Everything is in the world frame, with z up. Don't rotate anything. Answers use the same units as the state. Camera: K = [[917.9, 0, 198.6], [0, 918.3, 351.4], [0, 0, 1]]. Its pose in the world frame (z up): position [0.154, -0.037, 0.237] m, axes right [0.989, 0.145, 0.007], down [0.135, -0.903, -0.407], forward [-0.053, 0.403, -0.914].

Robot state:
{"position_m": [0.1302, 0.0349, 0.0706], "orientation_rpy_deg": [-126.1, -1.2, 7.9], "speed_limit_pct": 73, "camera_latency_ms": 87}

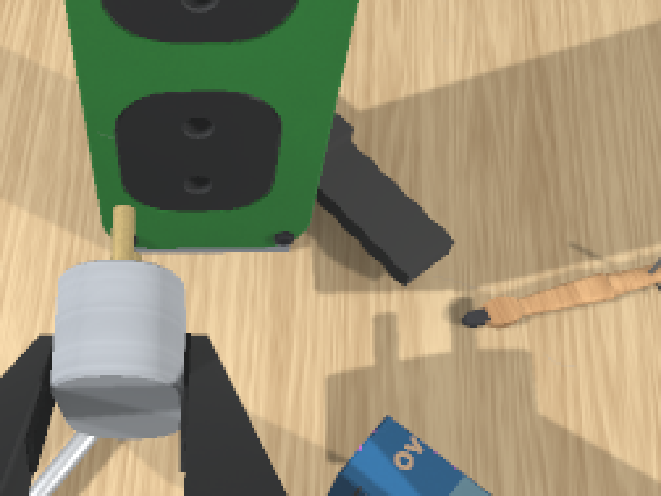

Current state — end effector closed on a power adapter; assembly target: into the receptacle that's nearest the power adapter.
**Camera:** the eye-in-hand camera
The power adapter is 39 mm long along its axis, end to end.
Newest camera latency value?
87 ms

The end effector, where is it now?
[0.1302, 0.0349, 0.0706]
